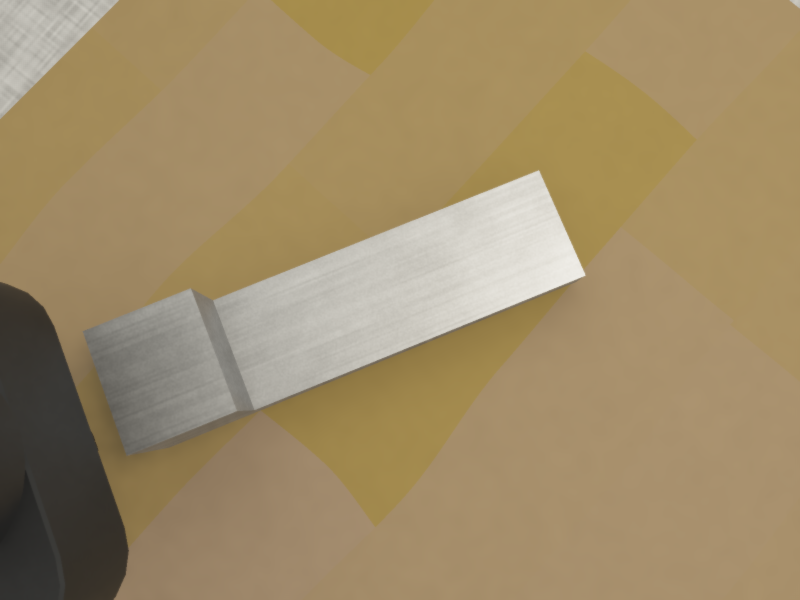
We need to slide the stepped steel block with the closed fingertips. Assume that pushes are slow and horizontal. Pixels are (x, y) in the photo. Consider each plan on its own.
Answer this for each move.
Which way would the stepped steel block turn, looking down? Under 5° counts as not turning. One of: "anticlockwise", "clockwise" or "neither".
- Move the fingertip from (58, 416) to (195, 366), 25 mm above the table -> neither
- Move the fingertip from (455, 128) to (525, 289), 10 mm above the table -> clockwise
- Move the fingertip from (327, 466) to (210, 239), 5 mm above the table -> clockwise
